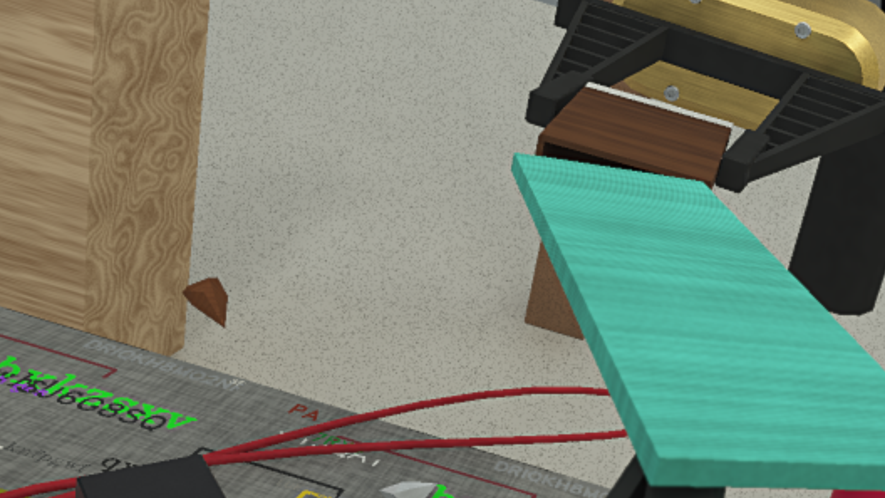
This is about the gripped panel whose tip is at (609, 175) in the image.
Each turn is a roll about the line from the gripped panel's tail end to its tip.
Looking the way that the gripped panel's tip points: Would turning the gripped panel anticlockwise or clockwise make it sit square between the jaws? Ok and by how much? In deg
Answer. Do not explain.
anticlockwise, 16 deg
